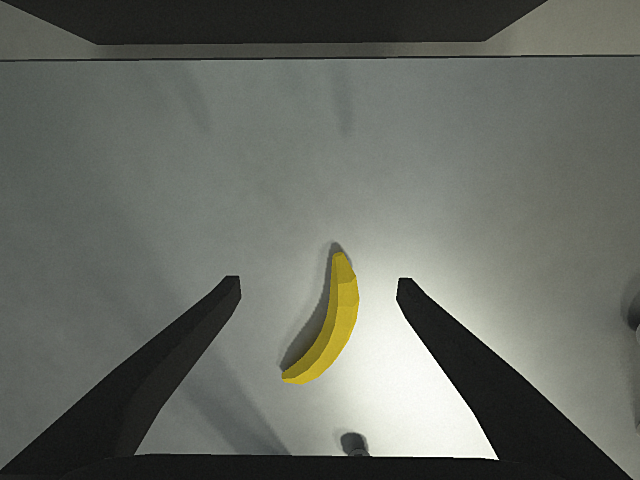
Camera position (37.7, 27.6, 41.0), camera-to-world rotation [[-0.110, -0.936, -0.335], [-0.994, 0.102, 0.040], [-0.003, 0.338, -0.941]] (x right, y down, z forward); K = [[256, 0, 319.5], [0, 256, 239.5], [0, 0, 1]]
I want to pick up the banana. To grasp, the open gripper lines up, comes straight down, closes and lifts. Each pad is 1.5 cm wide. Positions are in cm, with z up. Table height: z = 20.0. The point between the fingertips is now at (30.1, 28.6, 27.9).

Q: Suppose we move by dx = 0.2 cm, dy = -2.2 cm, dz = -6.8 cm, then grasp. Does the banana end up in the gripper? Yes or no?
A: No

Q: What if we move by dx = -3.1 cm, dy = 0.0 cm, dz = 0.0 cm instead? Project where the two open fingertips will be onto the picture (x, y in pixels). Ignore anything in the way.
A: (251, 330) and (397, 332)

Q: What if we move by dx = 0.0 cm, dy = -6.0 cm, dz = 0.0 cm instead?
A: (343, 277) and (502, 279)
